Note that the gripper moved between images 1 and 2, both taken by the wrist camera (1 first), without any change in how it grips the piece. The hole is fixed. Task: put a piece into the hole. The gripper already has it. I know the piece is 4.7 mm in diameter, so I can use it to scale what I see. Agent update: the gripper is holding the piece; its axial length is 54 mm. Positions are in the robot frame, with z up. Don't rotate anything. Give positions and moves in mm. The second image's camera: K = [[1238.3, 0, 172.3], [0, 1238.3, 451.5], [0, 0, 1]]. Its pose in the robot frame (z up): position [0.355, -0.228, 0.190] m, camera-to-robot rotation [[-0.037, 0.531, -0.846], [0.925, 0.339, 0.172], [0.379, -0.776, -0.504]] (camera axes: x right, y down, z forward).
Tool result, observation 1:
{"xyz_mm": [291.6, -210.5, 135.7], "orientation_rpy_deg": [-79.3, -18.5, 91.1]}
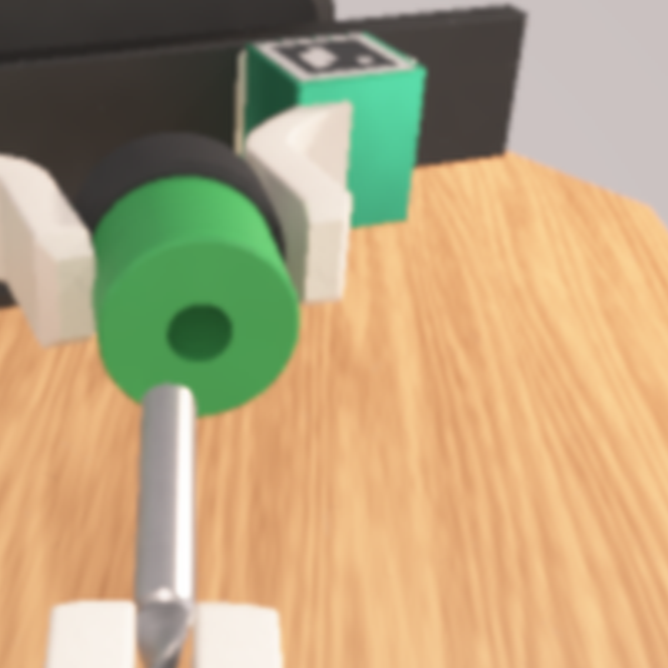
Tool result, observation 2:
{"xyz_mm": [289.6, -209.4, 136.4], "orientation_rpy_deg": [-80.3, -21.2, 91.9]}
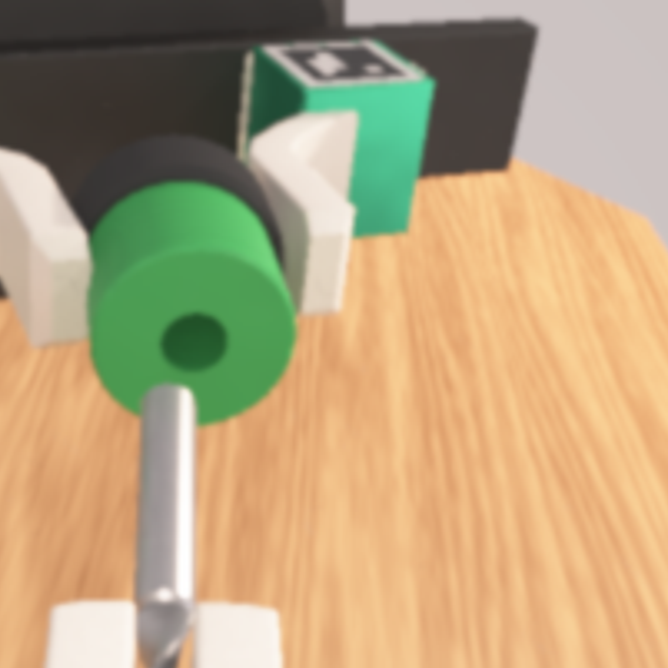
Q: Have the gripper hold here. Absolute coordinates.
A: [289.6, -209.4, 136.4]
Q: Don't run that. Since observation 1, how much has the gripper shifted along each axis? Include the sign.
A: [-2.0, 1.1, 0.7]
